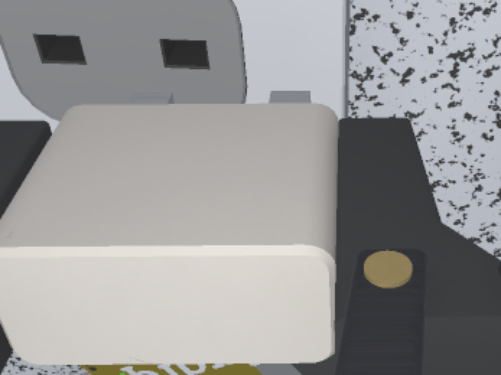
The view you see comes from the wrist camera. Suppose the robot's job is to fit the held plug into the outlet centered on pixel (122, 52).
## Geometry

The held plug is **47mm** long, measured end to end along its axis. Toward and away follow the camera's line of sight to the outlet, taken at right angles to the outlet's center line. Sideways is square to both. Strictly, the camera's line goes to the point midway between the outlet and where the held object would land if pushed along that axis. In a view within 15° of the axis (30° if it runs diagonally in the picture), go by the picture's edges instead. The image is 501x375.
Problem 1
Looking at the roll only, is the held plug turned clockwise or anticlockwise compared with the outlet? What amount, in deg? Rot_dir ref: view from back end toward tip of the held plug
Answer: 1° anticlockwise
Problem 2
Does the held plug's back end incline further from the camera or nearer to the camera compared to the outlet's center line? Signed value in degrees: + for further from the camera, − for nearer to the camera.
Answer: -6
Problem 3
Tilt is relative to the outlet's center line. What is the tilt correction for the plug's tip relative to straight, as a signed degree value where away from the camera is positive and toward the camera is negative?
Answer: -6°
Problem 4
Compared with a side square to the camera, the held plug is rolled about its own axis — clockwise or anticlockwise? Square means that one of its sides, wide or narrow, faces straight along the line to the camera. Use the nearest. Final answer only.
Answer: Anticlockwise
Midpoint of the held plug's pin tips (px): [223, 100]
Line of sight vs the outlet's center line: 37°
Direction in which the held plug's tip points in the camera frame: [0.00, -0.60, 0.80]
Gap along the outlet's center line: 13 mm
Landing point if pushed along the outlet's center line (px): [236, 58]
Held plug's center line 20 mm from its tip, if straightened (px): [198, 182]
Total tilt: 6°
